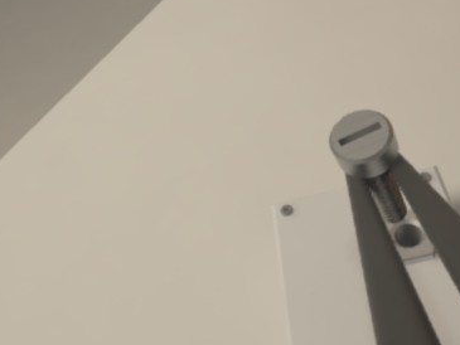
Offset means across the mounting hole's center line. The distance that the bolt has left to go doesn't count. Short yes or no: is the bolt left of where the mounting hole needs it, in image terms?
Yes

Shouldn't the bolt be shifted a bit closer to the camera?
No

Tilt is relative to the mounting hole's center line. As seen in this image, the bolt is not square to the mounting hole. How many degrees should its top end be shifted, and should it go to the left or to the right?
6 degrees, to the right

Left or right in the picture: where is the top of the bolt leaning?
Left

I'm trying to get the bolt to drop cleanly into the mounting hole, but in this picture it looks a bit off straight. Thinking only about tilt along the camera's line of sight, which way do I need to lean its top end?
Away from the camera
